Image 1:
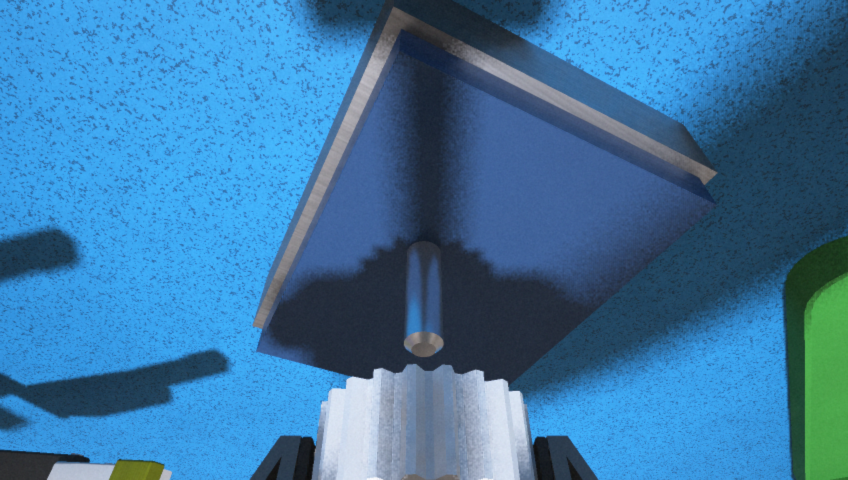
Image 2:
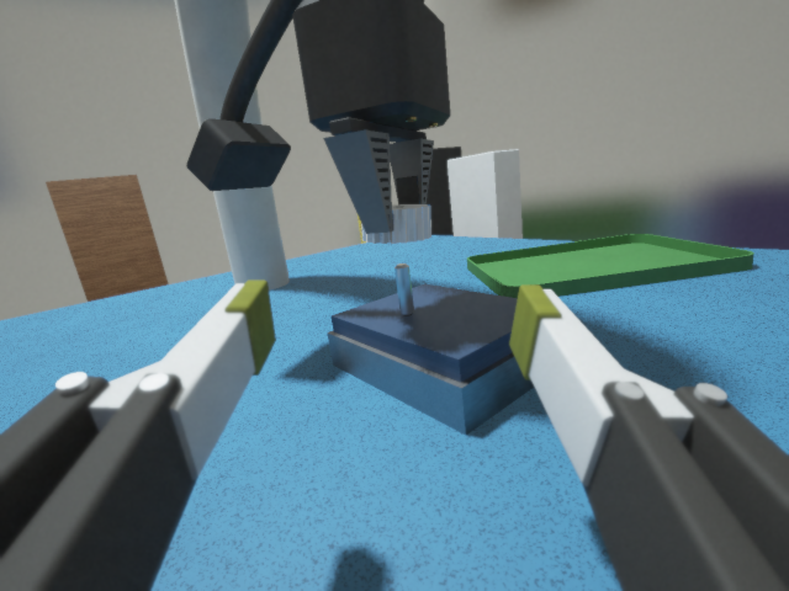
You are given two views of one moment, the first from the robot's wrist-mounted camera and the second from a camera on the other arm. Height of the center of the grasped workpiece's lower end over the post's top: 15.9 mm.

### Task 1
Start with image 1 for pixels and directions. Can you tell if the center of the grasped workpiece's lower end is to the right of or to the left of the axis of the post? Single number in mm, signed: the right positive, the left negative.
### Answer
0.1
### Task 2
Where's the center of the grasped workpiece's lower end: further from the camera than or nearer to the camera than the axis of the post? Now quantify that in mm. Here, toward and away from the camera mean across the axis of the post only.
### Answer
Nearer, 0.7 mm
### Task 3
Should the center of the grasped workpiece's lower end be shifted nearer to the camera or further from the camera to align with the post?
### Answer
Further
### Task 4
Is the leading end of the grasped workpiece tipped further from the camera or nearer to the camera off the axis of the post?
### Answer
Nearer
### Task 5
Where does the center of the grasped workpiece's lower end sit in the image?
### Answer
[423, 414]
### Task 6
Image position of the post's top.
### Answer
[423, 349]
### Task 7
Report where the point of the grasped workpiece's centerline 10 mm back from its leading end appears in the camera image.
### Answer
[424, 466]
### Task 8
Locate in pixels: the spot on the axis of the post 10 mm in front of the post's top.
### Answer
[423, 390]
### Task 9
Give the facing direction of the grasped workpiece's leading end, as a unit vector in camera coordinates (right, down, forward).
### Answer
[-0.01, -0.74, 0.68]
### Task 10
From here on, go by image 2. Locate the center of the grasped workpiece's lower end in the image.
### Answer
[397, 238]
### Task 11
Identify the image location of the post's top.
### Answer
[401, 264]
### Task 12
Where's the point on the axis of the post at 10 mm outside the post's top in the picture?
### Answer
[399, 247]
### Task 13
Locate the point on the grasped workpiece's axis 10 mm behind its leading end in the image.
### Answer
[396, 221]
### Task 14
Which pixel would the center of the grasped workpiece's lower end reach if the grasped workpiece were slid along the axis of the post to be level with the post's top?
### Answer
[400, 264]
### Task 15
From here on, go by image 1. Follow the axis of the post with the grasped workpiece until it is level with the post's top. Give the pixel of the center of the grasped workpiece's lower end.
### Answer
[424, 348]
